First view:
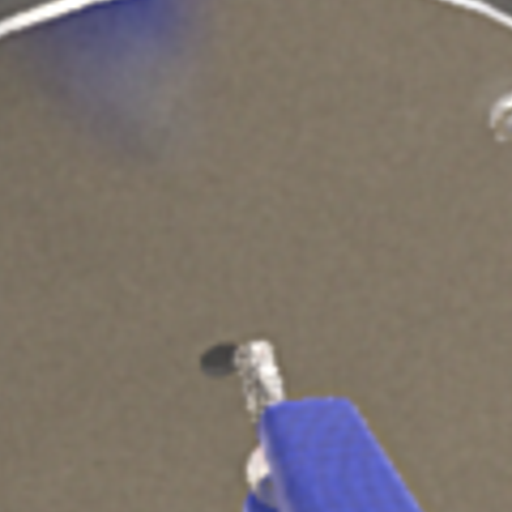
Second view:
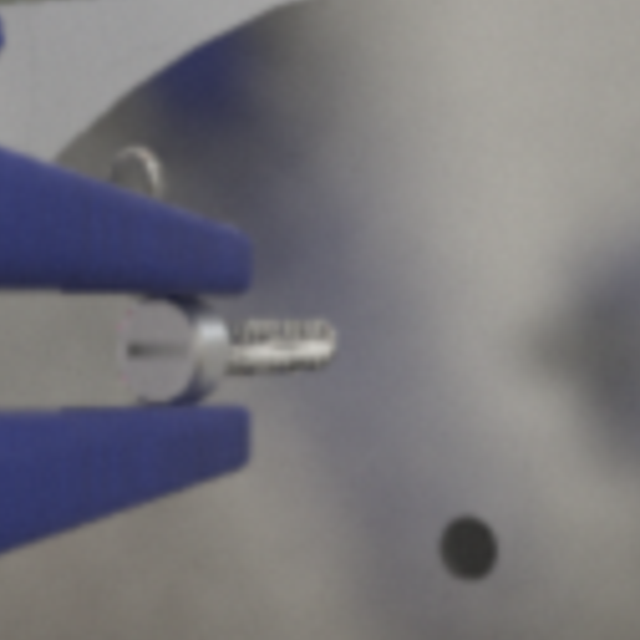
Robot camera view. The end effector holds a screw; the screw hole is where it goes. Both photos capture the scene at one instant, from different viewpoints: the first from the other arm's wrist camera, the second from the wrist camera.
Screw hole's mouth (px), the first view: (221, 360)
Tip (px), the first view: (253, 355)
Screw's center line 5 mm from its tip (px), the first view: (263, 387)
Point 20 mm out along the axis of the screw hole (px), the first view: (262, 474)
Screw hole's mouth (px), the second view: (468, 548)
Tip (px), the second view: (315, 344)
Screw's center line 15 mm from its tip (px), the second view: (193, 349)
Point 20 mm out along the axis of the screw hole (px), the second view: (344, 571)
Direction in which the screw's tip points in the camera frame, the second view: [0.50, -0.03, 0.87]
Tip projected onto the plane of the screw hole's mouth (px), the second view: (435, 345)
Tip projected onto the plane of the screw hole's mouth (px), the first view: (212, 246)
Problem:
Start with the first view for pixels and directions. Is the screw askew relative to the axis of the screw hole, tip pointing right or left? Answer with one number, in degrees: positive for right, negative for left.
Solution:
+3
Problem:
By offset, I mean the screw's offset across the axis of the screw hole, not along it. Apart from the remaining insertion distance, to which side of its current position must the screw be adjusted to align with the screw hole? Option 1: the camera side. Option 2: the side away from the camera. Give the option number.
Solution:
2
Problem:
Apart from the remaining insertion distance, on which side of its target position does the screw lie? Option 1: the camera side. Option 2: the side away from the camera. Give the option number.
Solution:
1
